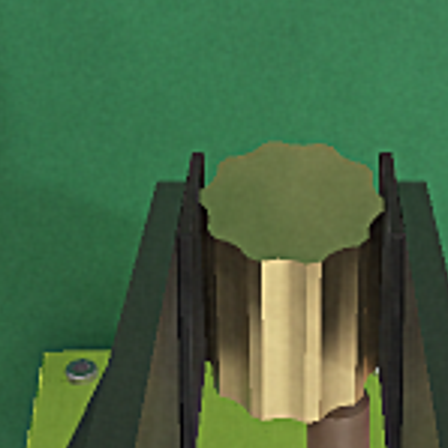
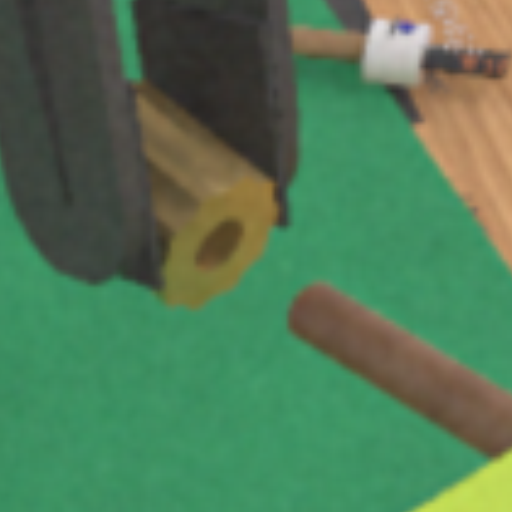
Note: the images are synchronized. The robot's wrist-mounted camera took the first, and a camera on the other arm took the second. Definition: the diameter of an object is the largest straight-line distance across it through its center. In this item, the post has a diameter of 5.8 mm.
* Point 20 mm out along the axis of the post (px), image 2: (162, 219)
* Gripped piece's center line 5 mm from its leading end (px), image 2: (185, 216)
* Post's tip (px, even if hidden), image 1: (337, 391)
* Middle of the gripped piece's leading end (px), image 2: (219, 245)
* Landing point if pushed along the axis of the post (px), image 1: (293, 426)
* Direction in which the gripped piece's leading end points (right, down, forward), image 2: [0.59, 0.63, -0.51]
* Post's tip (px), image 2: (303, 305)
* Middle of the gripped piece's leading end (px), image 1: (291, 357)
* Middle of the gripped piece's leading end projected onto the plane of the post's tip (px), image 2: (275, 279)
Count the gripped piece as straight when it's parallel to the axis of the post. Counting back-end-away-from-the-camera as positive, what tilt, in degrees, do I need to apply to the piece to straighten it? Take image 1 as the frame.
10 degrees
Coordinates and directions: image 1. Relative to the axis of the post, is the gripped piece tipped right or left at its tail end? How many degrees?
1 degree right
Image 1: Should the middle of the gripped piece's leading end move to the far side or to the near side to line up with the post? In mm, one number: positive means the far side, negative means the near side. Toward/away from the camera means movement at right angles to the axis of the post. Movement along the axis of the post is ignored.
4.8
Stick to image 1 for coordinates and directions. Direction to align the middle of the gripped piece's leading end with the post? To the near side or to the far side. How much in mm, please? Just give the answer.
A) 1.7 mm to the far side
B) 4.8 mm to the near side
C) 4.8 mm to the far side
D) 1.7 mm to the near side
C
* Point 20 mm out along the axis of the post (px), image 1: (335, 206)
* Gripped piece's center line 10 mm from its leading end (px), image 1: (291, 275)
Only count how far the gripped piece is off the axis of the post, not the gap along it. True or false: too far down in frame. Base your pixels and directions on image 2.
False
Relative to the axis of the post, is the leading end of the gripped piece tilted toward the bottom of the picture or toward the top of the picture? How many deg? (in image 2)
8 degrees down
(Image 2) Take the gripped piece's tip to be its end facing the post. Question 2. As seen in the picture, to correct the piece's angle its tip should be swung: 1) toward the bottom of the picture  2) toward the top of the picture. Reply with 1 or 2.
2
